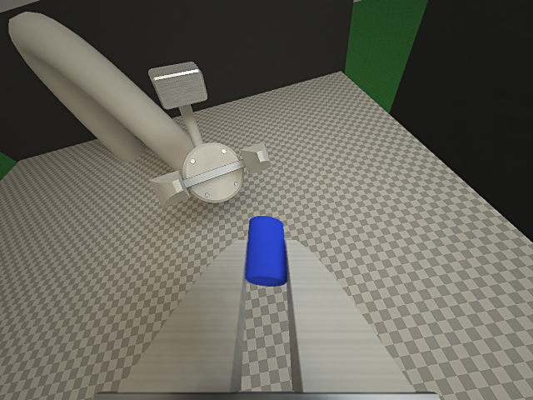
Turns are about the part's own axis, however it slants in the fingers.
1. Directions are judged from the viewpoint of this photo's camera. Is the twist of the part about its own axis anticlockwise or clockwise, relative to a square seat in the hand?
Clockwise
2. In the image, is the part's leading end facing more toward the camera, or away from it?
Away
